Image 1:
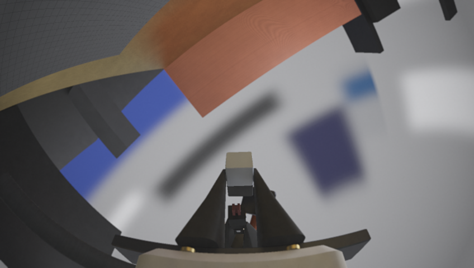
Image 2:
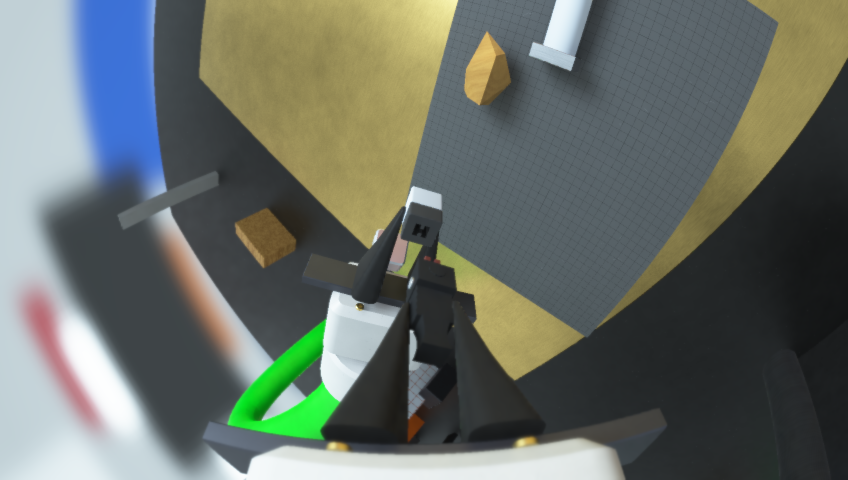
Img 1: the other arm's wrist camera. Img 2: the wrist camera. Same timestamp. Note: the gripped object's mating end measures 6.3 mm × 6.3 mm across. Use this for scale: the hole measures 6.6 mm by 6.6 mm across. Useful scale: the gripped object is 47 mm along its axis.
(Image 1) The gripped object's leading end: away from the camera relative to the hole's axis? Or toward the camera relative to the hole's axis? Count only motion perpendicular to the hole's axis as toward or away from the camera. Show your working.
Tip at (236, 206), hole at (240, 188)
Gap along the axis ≈ 23.7 mm
Pushed straight in, it lands at (234, 184)
Its miss has a component of 3.5 px away from the camera
Scale that way ≈ 1.04 px/mm
Offset = 3.5 / 1.04 = 3.4 mm
Final answer: Away
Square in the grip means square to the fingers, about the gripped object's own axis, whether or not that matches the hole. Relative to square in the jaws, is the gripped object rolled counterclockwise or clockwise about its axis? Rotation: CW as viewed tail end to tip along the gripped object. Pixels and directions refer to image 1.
Clockwise
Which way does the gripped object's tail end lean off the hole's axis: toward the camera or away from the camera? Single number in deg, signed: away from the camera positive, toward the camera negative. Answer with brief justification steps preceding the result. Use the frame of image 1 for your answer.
Tip at (236, 206)
30 mm back along its center line: (237, 223)
If it were straight, that would be at (237, 227)
The difference has a component of 4.1 px away from the camera
At about 0.91 px/mm, that's 4.1 / 0.91 = 4.5 mm
Its tail end leans asin(4.5 / 30) = 9° that way, so its tip points toward the camera
Final answer: 9
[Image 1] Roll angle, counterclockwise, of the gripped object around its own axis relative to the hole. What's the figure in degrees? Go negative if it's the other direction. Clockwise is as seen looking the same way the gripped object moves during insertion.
-2
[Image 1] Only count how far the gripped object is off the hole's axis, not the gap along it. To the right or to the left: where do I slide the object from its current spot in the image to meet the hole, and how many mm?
To the right, 3.6 mm
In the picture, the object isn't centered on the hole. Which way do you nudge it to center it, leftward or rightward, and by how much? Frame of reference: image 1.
Rightward, 3.6 mm
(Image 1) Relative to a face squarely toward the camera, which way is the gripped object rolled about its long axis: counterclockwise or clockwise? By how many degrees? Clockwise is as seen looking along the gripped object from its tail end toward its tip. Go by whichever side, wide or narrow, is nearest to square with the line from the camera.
Hard to tell from this view: probably between 21 degrees clockwise and 15 degrees counterclockwise. A closer look or another angle would help.
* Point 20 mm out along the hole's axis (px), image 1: (240, 206)
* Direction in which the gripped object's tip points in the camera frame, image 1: [-0.05, -0.79, -0.61]
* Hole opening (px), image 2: (420, 231)
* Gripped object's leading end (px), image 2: (430, 263)
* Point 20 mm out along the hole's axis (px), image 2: (419, 260)
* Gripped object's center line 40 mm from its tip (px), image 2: (431, 338)
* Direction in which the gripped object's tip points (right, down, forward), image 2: [0.00, -0.51, 0.86]
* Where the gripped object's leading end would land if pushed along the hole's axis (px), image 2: (431, 227)
